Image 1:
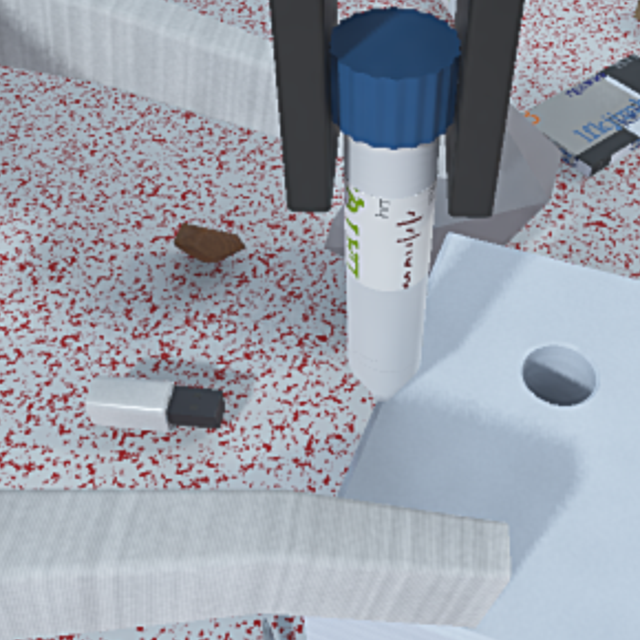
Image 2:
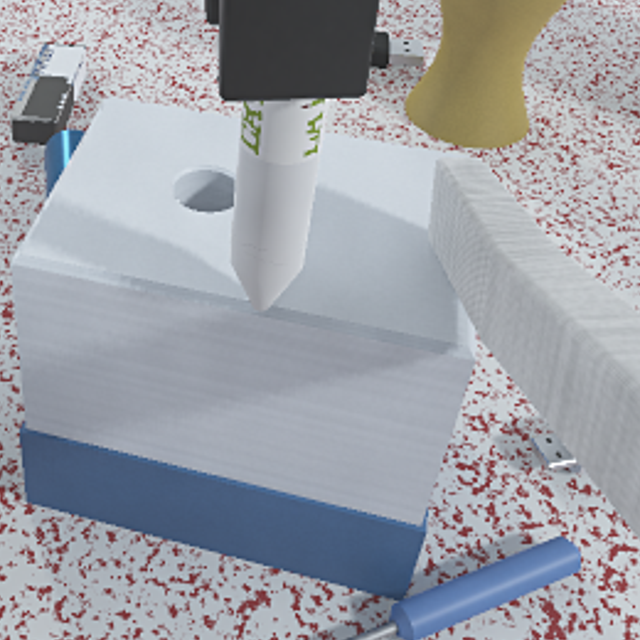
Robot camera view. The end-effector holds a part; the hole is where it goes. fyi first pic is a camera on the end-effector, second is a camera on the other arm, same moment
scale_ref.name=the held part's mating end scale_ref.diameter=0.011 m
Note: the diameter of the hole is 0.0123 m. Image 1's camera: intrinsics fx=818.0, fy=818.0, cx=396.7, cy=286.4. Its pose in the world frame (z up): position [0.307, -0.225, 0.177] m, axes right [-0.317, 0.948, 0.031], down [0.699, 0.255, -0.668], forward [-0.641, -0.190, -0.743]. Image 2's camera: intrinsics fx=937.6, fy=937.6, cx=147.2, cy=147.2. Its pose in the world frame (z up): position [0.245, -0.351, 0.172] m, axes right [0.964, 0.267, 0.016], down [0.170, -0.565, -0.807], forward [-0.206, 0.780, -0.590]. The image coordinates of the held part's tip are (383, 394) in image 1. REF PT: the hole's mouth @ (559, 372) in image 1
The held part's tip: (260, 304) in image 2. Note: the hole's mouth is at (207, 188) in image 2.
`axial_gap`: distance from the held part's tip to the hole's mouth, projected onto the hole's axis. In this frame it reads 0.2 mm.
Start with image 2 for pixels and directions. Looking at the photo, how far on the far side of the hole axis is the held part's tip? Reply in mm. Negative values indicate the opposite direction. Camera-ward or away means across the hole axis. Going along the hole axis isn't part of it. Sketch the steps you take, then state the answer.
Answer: Image 2: tip at (260, 304), hole at (207, 188)
Image 1: tip at (383, 394), hole at (559, 372)
Let g be the gap along the axis, d the offset away from image 2's camera, and s the offset to the right in image 2
s ≈ 10.5 mm
In image 2 it looks -17.3 mm out along the axis: 0.78 g + 0.62 d - 0.02 s = -17.3
In image 1 it looks -25.4 mm across the axis (right is positive): 0.98 d + 0.18 s = -25.4
Solving: g = 0.2 mm, d = -27.8 mm
Answer: -27.8
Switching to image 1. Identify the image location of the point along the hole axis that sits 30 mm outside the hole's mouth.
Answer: (598, 244)
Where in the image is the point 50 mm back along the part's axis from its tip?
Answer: (391, 147)
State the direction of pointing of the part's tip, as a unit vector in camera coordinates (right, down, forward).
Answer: [-0.03, 0.67, 0.74]
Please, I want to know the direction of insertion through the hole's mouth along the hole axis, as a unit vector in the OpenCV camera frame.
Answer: [-0.03, 0.67, 0.74]
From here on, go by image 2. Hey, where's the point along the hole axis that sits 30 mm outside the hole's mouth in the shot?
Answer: (217, 41)
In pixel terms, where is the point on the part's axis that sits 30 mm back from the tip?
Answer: (279, 147)
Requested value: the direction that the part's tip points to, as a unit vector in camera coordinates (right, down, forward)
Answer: [-0.02, 0.81, 0.59]
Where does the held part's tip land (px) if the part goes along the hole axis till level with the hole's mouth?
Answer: (260, 305)
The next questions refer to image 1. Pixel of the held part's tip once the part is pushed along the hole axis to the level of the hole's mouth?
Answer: (383, 395)
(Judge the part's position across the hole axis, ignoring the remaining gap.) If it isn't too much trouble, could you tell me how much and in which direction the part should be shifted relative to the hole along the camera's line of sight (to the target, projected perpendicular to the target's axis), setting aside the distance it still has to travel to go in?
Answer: 10.9 mm away from the camera
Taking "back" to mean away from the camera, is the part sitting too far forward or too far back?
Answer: too far forward
